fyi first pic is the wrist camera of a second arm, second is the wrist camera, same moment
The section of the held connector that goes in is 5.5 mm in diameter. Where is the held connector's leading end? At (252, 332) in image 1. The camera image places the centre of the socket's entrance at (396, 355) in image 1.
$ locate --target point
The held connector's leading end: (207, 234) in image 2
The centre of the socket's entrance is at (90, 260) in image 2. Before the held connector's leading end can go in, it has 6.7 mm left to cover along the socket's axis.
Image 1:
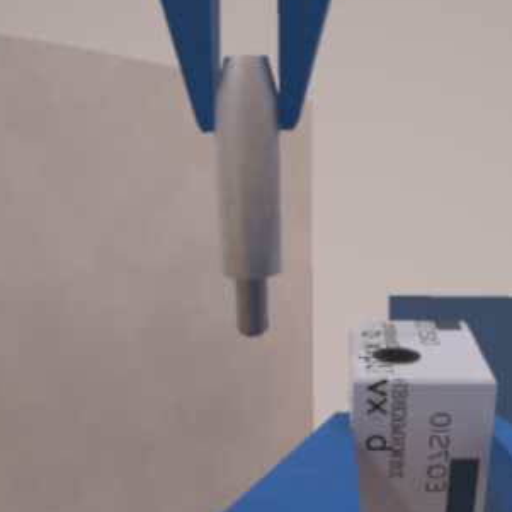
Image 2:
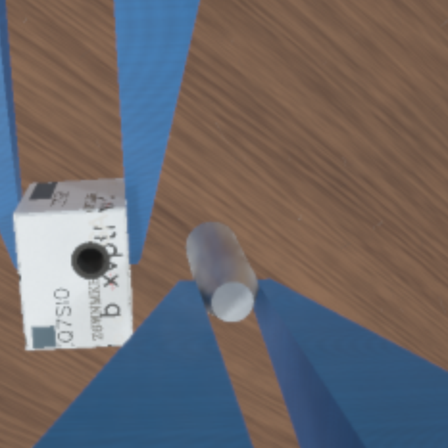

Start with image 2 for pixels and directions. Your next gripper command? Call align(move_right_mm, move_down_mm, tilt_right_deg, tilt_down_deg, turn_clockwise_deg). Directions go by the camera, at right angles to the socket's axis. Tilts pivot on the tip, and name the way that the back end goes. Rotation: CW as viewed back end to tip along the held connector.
align(-25.2, 7.9, 0, 0, 0)
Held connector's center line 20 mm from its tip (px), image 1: (249, 218)
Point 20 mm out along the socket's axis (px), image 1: (400, 249)
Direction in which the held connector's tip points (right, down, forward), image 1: [0.00, 0.89, 0.46]
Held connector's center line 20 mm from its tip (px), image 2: (216, 258)
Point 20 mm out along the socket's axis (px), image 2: (87, 288)
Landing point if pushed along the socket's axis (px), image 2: (204, 226)
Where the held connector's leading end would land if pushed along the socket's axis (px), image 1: (254, 369)
